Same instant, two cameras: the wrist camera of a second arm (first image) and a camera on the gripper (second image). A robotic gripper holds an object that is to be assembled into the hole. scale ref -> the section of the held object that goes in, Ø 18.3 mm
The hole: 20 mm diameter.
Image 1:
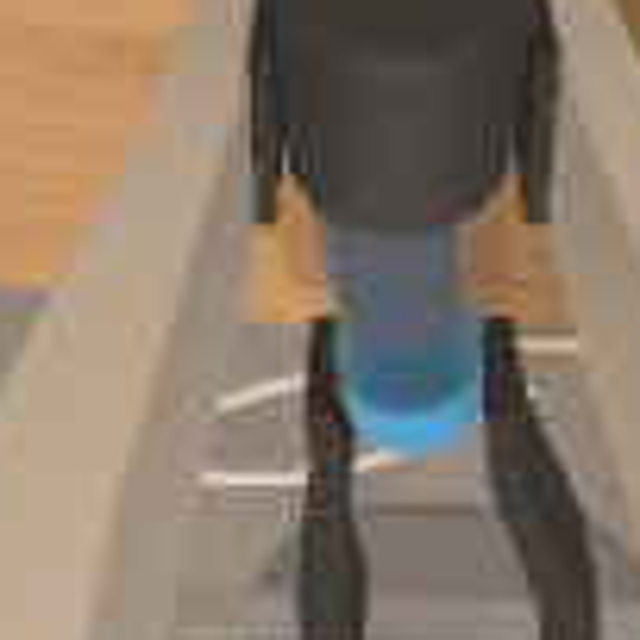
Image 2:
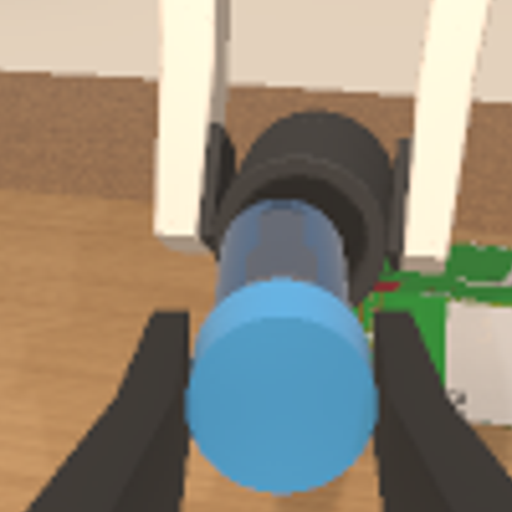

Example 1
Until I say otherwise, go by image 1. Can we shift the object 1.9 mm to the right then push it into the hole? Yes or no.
No. Swing the object's rear end 6° to the left, pivoting on its tip. Then make that move, and push it straight in.
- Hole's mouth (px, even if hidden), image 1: (397, 140)
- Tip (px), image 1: (380, 178)
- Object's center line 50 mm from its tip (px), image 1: (410, 358)
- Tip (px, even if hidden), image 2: (281, 257)
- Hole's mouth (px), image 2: (299, 242)
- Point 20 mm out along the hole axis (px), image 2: (286, 282)
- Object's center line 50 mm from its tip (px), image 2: (281, 377)
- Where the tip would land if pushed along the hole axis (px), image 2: (287, 241)
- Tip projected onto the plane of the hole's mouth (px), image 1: (381, 140)
